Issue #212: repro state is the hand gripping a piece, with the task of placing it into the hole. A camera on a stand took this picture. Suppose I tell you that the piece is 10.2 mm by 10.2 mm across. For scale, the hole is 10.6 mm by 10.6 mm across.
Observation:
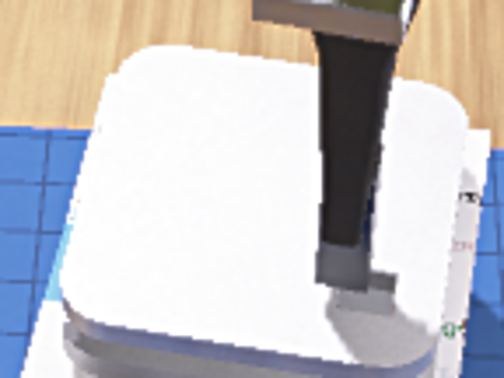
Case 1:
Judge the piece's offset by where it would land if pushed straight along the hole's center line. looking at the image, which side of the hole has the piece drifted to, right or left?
left
